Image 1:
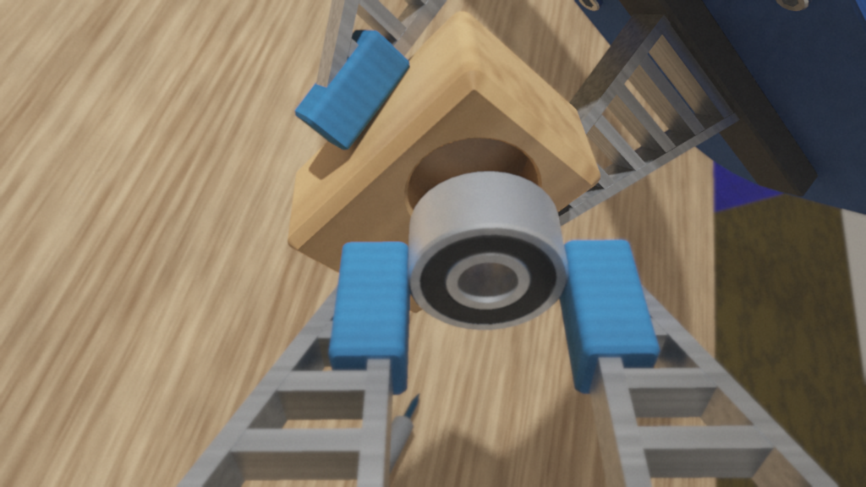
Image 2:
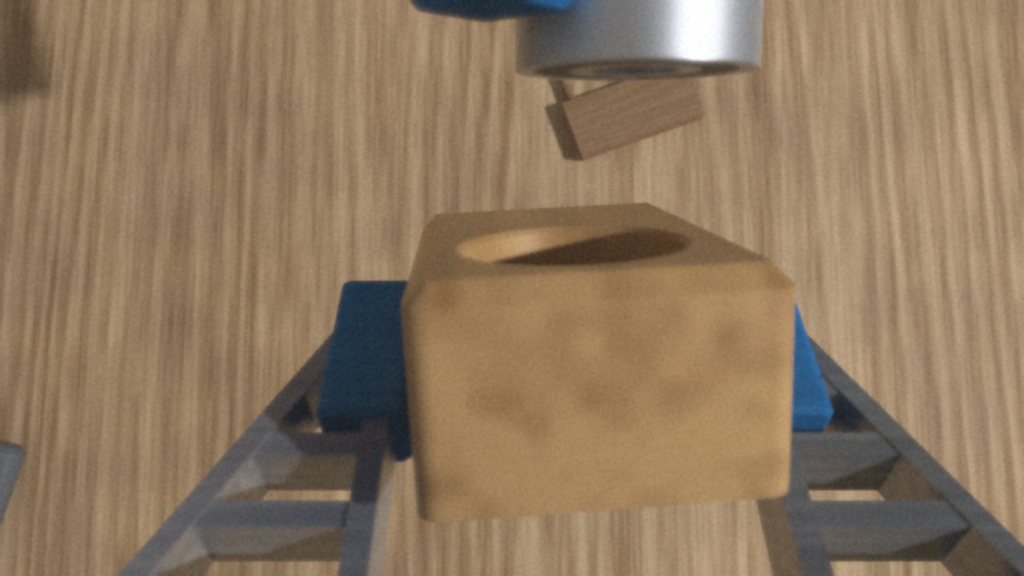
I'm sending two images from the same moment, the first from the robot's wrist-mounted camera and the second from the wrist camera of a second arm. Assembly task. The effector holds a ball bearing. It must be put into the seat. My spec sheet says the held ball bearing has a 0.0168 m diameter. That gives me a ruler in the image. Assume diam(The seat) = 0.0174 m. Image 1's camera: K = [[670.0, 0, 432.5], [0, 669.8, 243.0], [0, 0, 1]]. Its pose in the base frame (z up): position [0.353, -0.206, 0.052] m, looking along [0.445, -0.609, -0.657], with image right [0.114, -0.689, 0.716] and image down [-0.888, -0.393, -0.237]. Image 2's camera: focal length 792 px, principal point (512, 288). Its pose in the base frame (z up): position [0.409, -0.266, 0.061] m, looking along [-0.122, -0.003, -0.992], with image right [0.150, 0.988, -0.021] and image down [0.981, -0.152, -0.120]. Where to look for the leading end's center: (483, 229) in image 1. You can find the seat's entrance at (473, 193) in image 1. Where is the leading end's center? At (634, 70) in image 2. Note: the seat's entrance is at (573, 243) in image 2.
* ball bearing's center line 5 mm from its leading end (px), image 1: (486, 261)
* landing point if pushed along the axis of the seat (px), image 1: (472, 159)
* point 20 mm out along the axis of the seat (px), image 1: (491, 312)
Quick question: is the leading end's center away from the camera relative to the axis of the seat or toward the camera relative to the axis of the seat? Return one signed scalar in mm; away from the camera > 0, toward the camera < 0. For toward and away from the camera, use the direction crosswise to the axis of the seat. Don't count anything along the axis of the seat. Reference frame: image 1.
-5.7
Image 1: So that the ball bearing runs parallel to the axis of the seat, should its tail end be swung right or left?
right
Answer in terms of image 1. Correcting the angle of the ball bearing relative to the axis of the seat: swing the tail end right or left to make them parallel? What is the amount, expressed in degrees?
right, 3°
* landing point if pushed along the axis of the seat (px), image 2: (636, 248)
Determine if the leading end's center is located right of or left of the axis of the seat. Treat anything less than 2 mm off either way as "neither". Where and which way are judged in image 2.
right
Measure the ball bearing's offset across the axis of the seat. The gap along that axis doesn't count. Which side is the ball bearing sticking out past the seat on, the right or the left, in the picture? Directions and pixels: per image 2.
right
